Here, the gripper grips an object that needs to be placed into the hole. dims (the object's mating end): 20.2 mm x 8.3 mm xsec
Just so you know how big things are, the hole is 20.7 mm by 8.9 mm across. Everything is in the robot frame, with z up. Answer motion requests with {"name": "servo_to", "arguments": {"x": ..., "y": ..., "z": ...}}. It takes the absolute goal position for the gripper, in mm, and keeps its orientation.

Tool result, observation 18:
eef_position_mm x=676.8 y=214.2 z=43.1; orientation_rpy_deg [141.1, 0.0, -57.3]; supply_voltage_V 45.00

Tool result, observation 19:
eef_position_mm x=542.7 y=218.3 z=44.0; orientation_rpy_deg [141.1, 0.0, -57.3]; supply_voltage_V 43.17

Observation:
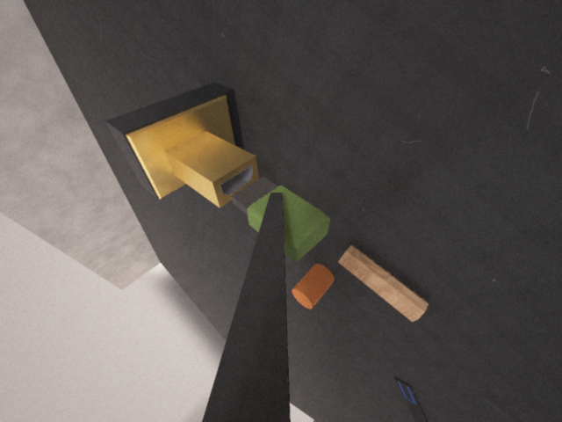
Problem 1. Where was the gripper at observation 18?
x=676.8 y=214.2 z=43.1

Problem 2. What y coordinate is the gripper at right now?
218.3 mm

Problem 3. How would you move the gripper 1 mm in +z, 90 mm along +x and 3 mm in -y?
{"name": "servo_to", "arguments": {"x": 632.7, "y": 215.3, "z": 45.0}}
